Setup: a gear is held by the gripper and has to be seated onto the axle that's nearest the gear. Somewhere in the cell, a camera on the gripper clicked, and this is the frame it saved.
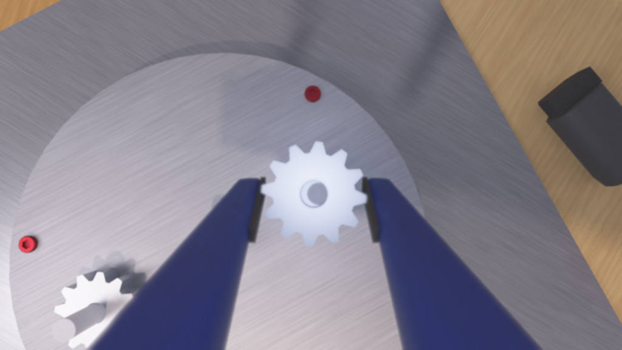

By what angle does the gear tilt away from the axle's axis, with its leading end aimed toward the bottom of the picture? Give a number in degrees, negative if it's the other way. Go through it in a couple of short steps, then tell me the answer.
Leading end at (314, 193)
10 mm back along its center line: (314, 193)
If it were straight, that would be at (314, 193)
The difference has a component of 0.6 px toward the bottom of the picture
At about 3.52 px/mm, that's 0.6 / 3.52 = 0.2 mm
Its tail end leans asin(0.2 / 10) = 1° that way, so its leading end points toward the top of the picture
Answer: -1

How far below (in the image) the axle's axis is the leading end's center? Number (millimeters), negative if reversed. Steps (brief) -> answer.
Leading end at (314, 193), axle at (318, 193)
Gap along the axis ≈ 9.1 mm
Pushed straight on, it lands at (313, 193)
Its miss has a component of 0.3 px toward the top of the picture
Scale that way ≈ 3.06 px/mm
Offset = 0.3 / 3.06 = 0.1 mm
Answer: -0.1
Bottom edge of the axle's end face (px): (318, 205)
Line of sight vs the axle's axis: 1°
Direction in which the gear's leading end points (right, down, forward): [0.00, 0.04, 1.00]
